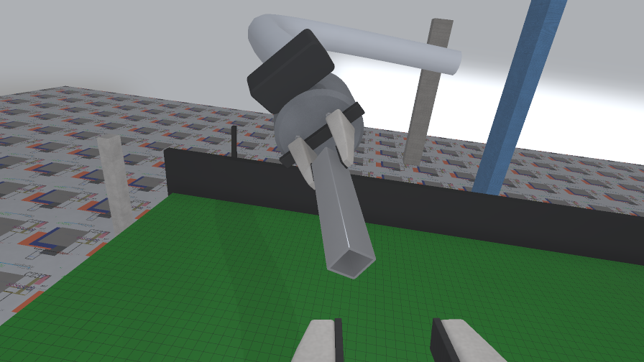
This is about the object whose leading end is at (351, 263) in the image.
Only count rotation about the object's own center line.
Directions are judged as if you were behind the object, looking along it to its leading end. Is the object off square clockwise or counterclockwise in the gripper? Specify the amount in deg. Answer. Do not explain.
clockwise, 18°

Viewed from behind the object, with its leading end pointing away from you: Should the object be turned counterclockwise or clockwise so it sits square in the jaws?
counterclockwise
